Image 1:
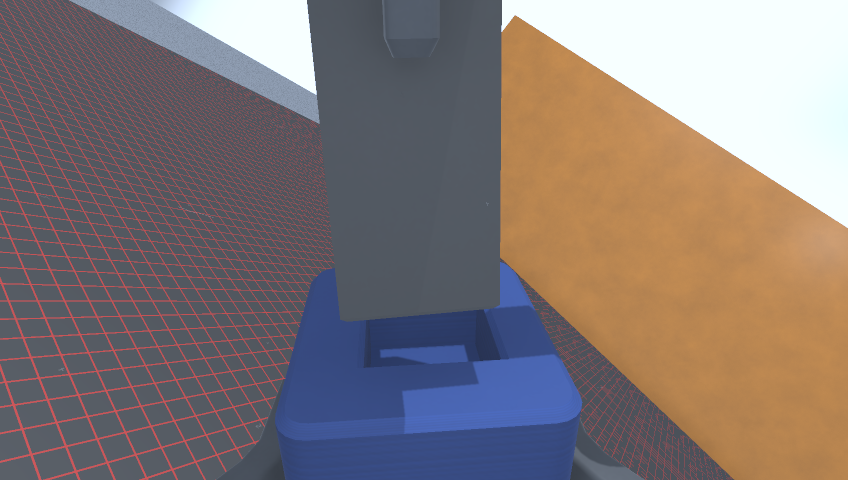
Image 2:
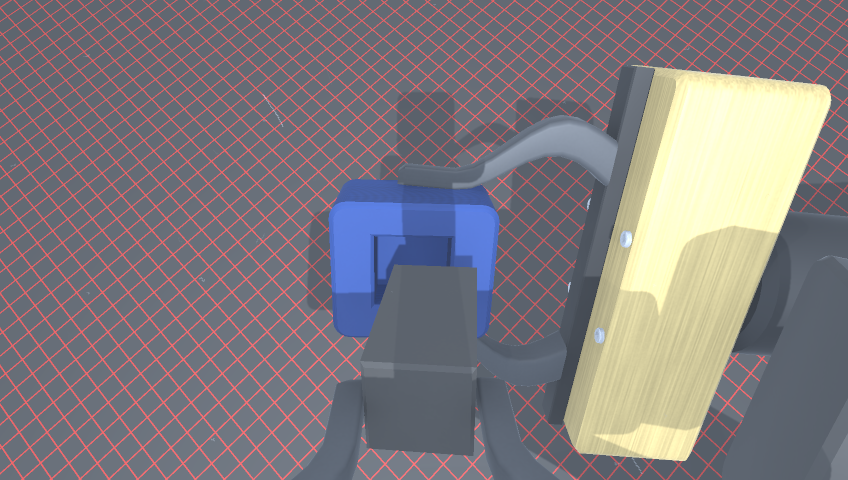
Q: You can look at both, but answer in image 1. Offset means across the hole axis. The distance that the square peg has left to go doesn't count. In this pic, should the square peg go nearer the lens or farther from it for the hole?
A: Farther
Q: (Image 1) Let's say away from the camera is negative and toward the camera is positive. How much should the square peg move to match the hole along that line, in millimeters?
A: -6.9 mm
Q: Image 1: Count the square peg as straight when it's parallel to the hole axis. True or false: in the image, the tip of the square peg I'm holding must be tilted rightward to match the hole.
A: False
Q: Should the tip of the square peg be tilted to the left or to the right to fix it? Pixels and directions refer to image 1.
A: The tip should be tilted to the left.
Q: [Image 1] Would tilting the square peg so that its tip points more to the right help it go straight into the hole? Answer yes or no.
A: no
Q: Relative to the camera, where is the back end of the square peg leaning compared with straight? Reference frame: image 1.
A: Away from the camera
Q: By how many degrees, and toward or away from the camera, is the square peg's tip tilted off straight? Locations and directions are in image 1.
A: 7 degrees, toward the camera.
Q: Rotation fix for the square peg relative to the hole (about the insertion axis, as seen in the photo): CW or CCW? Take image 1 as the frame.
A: CW
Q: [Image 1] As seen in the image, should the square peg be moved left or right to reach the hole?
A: Right
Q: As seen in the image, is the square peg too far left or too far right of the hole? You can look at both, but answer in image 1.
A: Too far left
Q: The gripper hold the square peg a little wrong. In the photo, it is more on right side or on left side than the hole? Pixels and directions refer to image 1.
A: Left side
